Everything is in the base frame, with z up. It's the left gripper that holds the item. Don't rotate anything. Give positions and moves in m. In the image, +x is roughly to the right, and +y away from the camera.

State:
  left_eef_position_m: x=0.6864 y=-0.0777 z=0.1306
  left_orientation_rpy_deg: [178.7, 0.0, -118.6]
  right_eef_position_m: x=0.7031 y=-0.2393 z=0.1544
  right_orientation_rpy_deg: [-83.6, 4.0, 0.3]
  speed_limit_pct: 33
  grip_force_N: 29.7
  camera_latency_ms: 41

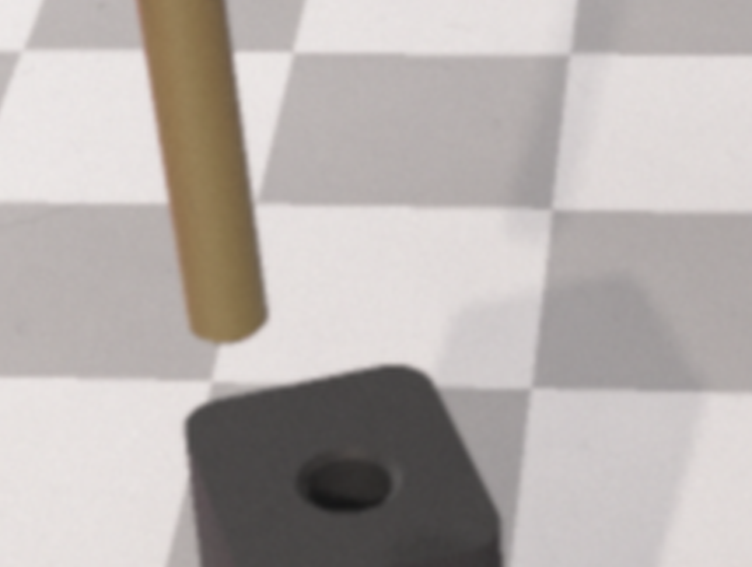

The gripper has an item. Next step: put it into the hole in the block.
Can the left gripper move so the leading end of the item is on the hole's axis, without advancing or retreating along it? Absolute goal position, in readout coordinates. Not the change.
x=0.6959 y=-0.0827 z=0.1306

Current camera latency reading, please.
41 ms
